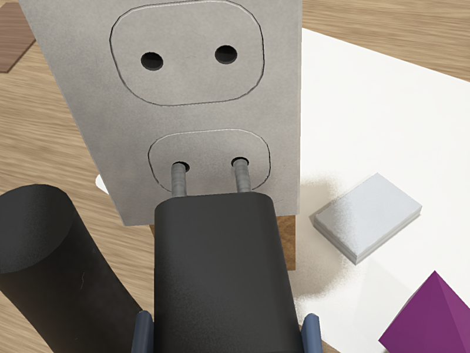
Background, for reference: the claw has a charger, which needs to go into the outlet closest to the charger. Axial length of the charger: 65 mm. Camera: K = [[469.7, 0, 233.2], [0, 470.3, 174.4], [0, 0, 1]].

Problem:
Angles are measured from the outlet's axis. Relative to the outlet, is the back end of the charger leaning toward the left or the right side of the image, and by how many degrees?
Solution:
Toward the right side, 6 degrees

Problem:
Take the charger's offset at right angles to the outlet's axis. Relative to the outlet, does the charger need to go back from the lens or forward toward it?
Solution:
Back from the lens, 4 mm.

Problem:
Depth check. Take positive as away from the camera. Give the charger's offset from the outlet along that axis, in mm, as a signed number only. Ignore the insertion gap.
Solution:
-4

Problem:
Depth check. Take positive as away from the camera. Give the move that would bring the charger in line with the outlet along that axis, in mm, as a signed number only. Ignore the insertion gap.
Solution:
+4

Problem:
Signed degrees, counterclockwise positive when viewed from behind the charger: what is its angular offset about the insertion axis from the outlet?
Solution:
-7

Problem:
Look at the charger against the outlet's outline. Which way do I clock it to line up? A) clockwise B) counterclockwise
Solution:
B

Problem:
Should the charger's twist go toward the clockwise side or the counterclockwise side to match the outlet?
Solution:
counterclockwise
